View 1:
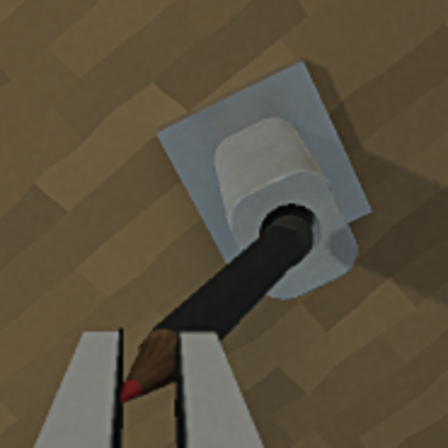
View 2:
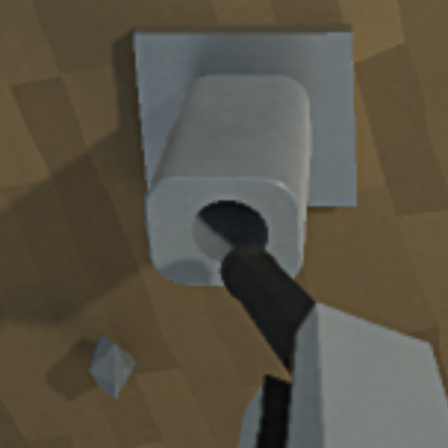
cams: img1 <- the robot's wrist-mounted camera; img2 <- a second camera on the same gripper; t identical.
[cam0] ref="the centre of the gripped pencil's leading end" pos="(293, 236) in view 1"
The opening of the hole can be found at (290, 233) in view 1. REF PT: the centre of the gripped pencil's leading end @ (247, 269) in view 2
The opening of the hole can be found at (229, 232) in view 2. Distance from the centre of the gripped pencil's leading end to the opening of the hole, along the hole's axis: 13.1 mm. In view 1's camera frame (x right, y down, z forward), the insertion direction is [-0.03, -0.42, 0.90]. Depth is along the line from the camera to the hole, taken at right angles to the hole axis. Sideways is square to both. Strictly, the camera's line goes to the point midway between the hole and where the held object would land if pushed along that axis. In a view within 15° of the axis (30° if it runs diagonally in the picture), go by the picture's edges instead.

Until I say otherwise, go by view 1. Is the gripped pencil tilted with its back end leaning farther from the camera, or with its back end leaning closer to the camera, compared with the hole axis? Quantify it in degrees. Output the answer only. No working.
closer, 14 degrees

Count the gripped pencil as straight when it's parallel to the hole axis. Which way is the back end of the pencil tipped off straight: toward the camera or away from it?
The back end is tipped toward the camera.

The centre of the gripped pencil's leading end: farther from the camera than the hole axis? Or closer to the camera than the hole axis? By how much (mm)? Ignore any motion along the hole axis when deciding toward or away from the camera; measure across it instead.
closer, 5 mm

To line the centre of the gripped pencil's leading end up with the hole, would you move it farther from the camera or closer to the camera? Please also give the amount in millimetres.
farther, 5 mm

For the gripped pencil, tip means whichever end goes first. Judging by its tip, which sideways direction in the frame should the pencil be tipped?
Left

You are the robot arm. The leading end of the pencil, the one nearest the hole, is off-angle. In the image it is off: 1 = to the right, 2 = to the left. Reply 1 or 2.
1
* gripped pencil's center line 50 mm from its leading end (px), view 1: (211, 313)
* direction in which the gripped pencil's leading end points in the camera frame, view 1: [0.41, -0.35, 0.84]
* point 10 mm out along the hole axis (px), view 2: (224, 258)
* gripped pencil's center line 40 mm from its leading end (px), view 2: (284, 314)
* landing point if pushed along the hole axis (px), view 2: (252, 235)
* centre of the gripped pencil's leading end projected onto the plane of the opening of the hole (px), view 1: (285, 216)
